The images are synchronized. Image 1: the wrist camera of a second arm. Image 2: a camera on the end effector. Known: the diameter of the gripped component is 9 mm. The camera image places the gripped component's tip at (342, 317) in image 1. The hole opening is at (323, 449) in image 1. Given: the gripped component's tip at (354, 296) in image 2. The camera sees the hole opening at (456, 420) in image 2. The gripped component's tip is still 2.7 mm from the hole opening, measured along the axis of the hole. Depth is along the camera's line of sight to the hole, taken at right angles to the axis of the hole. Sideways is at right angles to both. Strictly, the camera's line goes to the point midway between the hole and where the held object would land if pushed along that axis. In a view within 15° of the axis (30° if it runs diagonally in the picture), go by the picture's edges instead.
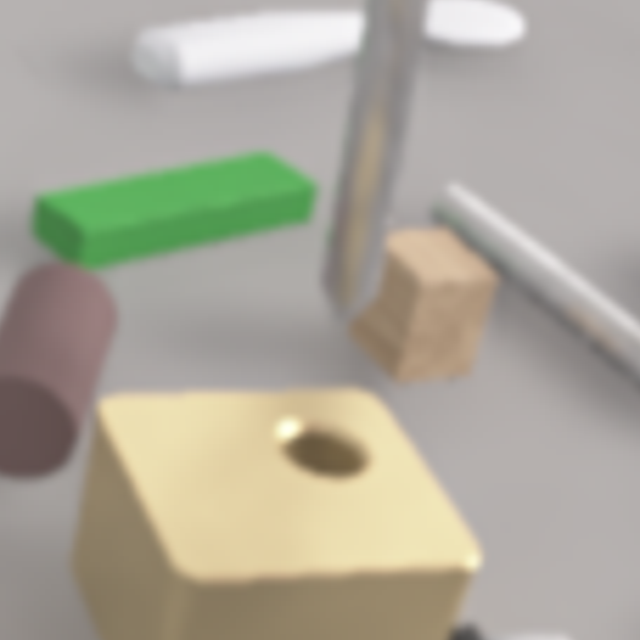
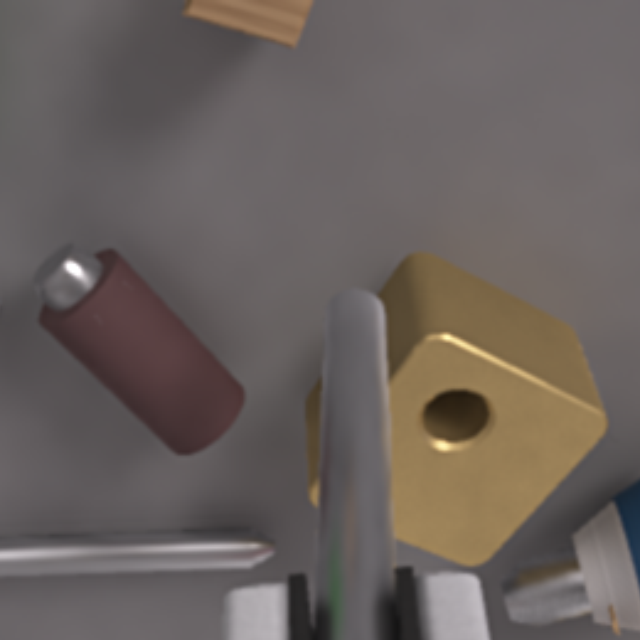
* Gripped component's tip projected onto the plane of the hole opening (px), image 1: (338, 333)
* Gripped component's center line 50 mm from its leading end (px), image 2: (355, 513)
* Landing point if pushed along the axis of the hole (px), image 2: (353, 287)
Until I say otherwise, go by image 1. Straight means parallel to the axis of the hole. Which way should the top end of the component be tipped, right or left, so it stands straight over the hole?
It should be tipped right.
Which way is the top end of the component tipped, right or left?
It's tipped left.
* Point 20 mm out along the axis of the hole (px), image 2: (471, 499)
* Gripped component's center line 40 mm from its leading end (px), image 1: (387, 66)
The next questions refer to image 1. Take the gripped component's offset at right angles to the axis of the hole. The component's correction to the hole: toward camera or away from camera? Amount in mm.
Toward camera, 32.6 mm.
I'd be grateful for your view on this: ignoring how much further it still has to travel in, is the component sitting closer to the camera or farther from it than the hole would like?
farther
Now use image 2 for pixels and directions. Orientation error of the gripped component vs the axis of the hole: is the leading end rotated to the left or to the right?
Right
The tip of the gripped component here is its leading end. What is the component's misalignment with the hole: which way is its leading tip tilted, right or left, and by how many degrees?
Right, 3 degrees
